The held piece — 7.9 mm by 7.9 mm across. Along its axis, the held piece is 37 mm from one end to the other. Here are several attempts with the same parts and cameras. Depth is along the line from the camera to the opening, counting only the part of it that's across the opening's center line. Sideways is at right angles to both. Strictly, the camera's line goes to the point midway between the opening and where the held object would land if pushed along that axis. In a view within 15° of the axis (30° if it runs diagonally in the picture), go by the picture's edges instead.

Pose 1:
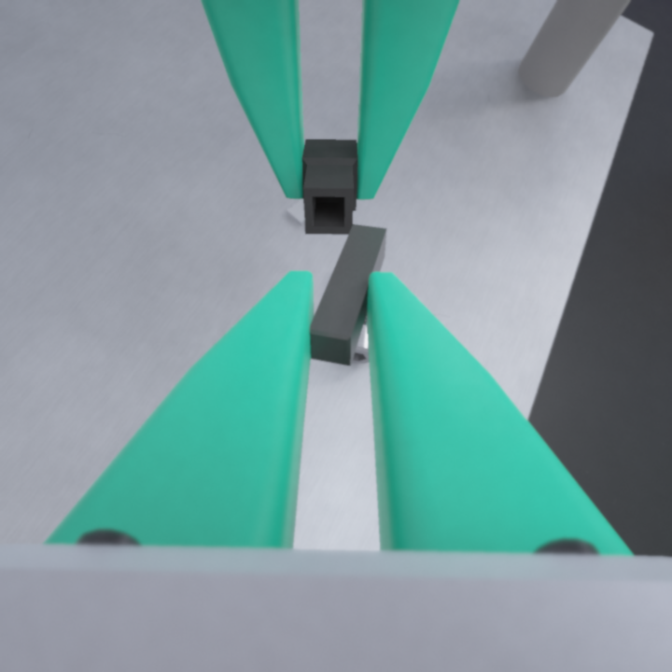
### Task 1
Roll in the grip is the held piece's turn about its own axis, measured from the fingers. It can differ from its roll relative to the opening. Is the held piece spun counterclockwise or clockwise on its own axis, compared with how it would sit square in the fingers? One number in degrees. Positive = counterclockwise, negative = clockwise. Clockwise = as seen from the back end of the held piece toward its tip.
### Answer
1
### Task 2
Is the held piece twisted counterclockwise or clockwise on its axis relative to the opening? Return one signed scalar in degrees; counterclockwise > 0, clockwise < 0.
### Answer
0
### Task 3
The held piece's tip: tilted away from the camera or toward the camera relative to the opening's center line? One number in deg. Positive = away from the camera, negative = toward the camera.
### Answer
-6
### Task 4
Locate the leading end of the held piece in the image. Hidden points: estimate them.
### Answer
[369, 239]
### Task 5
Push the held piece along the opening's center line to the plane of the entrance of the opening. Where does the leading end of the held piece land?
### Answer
[367, 215]

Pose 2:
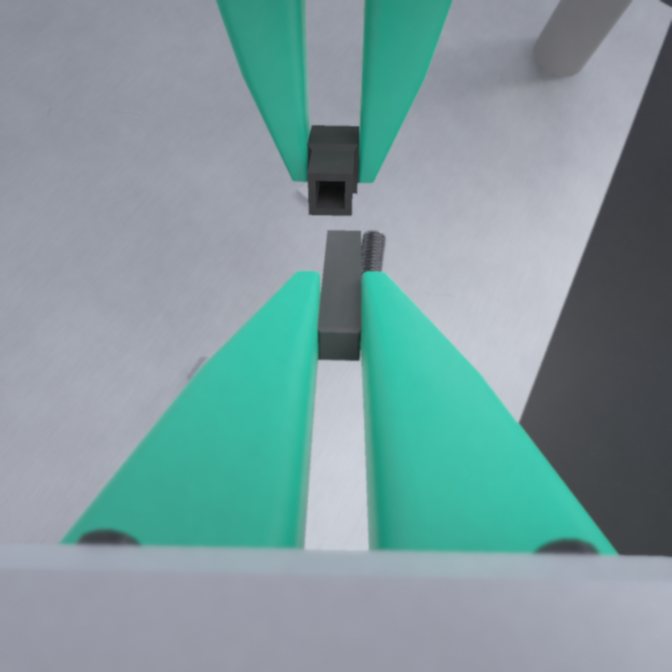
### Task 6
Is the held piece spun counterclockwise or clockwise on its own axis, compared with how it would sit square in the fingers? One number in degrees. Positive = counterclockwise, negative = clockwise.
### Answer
0
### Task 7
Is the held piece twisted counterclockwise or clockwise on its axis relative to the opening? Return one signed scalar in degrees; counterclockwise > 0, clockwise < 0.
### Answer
0
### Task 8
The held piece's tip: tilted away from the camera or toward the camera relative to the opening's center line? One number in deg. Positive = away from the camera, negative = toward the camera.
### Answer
0
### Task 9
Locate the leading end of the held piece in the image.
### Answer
[344, 244]
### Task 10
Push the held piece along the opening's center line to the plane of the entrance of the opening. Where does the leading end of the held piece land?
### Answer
[346, 196]

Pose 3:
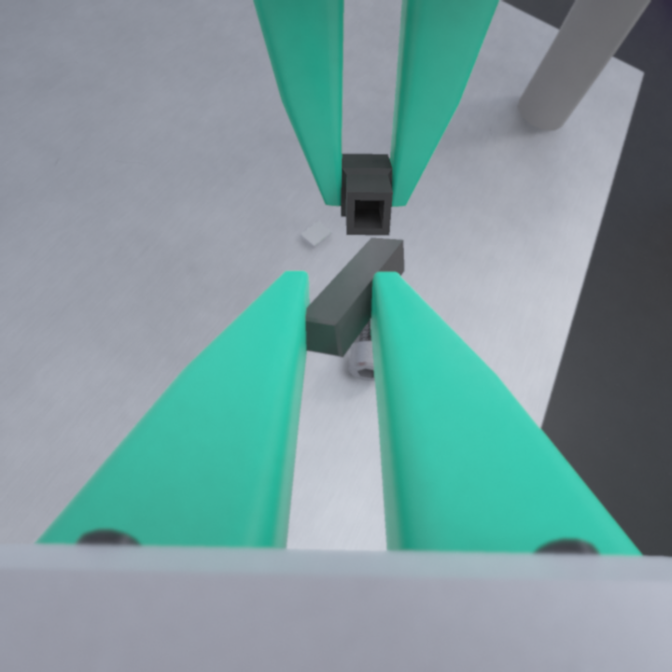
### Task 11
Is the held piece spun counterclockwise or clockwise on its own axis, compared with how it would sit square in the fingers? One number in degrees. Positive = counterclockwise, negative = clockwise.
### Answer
8
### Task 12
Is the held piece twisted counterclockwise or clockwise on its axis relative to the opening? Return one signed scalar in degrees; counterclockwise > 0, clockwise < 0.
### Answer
7
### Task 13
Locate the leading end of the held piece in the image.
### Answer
[389, 253]
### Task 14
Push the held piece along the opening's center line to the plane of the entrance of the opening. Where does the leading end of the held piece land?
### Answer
[381, 214]

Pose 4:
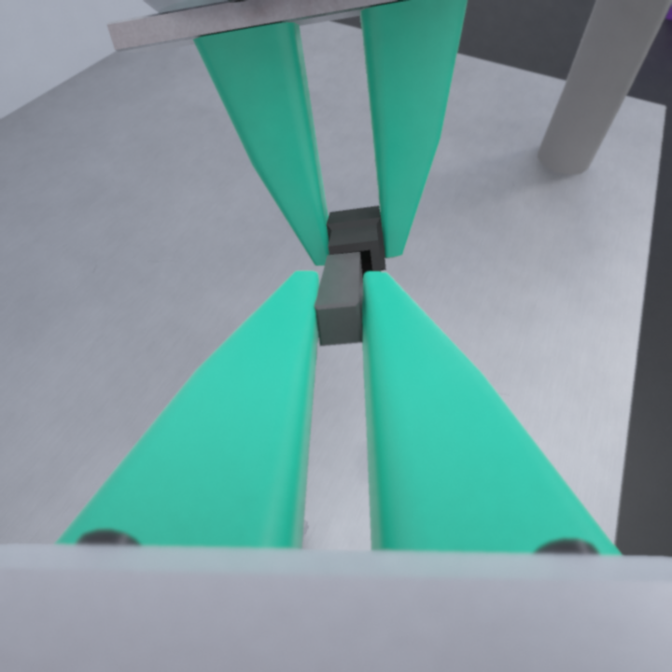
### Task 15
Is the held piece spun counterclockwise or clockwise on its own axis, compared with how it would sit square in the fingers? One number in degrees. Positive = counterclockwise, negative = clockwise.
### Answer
7
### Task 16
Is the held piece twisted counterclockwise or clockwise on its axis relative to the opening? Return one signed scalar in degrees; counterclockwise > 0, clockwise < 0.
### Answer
-1
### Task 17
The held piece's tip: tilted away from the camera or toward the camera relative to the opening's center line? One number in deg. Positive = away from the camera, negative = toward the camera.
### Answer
2
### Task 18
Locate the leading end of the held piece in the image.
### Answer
[345, 268]
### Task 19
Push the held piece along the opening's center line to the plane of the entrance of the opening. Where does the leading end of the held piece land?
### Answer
[345, 264]

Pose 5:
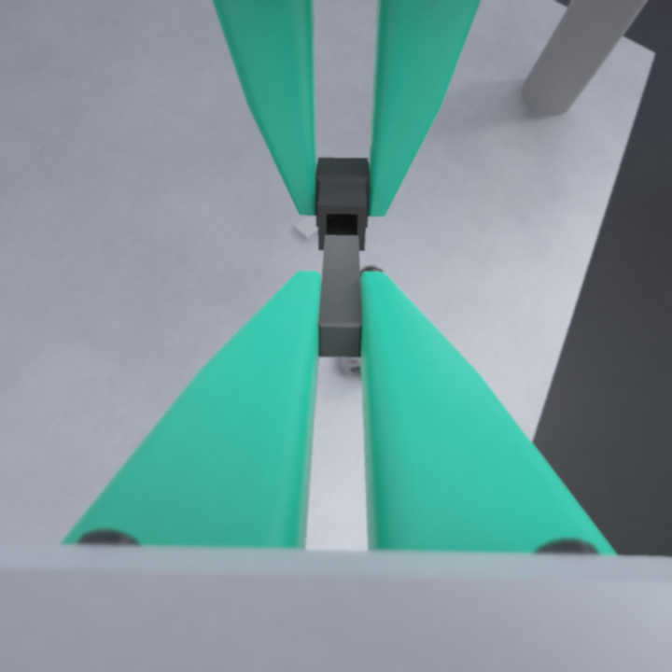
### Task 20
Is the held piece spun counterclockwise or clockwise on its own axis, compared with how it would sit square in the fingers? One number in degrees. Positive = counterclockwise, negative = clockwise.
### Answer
0
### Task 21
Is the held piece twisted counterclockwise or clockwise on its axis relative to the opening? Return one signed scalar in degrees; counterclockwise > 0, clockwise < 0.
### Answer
0
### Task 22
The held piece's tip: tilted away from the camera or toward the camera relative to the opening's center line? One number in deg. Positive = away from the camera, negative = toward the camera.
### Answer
0
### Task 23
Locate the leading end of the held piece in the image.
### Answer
[341, 249]
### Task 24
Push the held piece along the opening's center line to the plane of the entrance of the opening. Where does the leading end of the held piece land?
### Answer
[341, 228]

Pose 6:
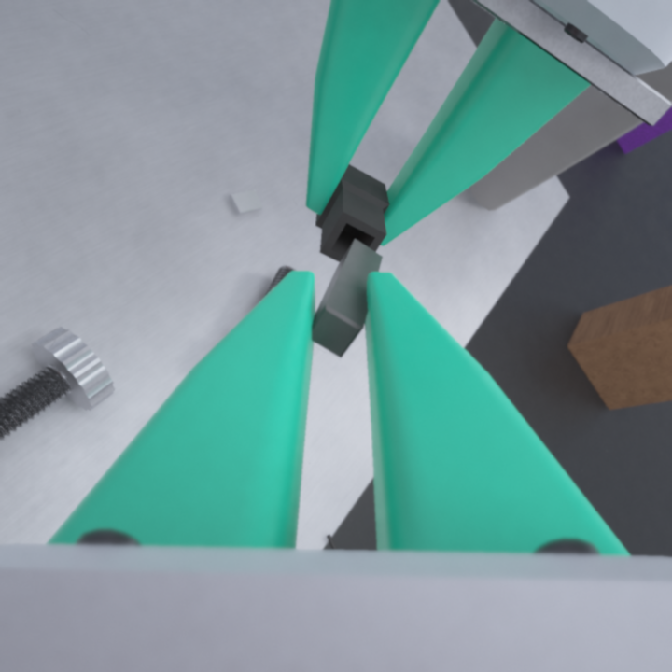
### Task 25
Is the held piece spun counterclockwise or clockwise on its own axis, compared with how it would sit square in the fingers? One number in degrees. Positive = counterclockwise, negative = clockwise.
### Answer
-30
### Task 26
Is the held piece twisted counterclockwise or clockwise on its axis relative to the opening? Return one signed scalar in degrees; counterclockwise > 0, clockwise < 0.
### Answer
-2
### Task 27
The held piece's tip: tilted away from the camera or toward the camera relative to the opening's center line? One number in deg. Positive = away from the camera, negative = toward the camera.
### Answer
7
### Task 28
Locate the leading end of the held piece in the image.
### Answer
[360, 259]
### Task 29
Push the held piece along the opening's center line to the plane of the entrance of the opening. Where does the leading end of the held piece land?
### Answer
[359, 248]

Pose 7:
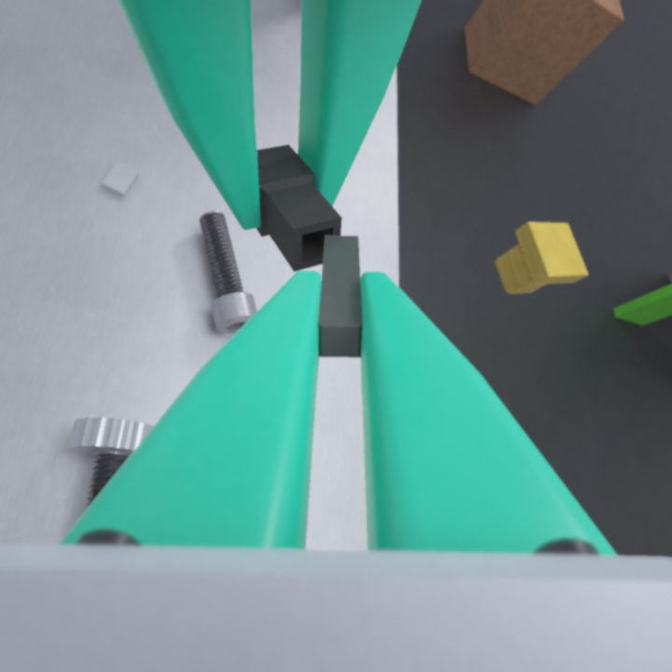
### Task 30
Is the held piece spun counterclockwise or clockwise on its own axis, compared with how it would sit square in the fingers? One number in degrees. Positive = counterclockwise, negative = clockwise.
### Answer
0
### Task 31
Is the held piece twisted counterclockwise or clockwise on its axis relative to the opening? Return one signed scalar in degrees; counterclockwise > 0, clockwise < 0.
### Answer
0
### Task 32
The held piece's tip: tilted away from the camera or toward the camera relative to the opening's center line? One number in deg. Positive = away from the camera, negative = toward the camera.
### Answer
25
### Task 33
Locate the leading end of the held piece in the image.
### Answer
[341, 249]
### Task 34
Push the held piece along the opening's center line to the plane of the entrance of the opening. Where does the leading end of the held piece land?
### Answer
[335, 242]

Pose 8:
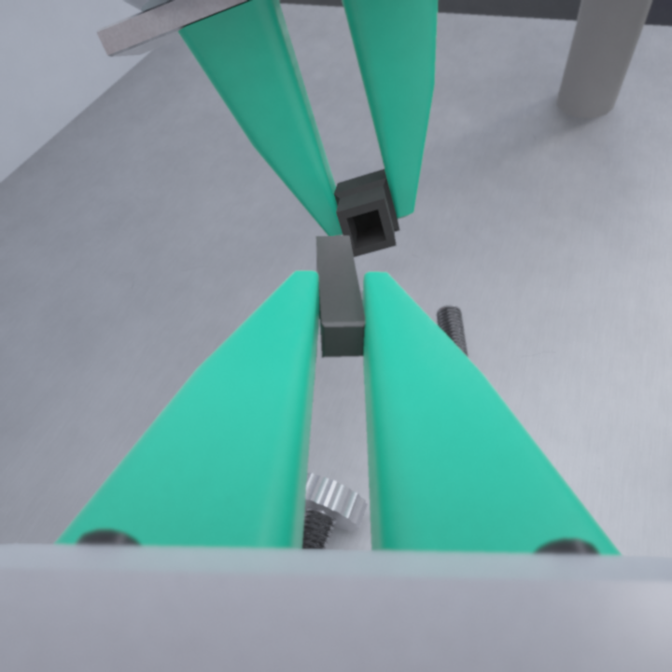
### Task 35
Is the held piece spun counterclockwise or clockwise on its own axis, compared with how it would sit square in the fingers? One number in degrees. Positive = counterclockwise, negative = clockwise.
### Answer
0
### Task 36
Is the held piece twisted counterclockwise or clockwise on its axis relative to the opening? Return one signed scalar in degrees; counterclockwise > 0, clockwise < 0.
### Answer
-18
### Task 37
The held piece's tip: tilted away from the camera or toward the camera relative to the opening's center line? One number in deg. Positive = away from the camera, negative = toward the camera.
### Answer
-8
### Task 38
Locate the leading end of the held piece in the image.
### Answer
[332, 250]
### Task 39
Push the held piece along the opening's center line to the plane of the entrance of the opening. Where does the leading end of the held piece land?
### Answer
[335, 239]
